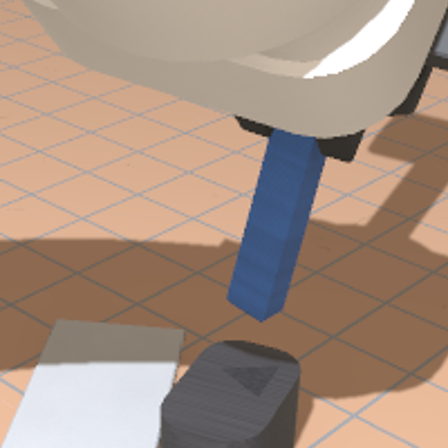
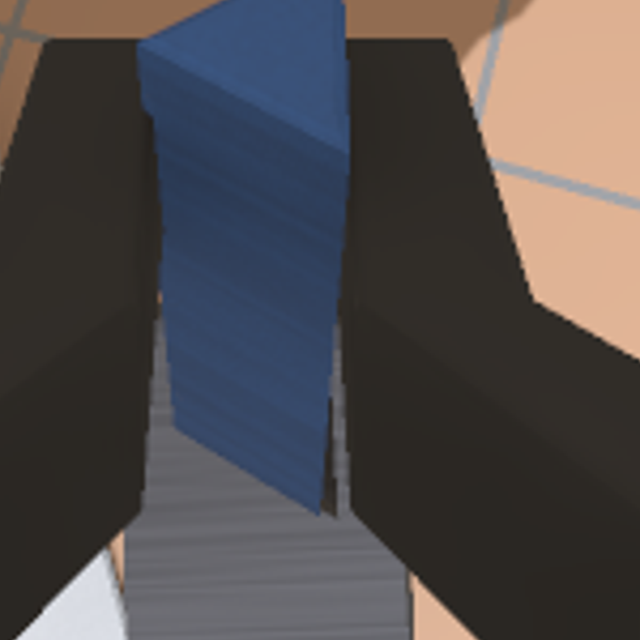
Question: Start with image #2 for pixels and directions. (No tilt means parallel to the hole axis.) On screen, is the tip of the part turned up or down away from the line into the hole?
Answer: down
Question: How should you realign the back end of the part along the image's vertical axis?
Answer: Tilt it down
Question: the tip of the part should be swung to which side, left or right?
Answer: right
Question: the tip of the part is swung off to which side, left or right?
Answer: left
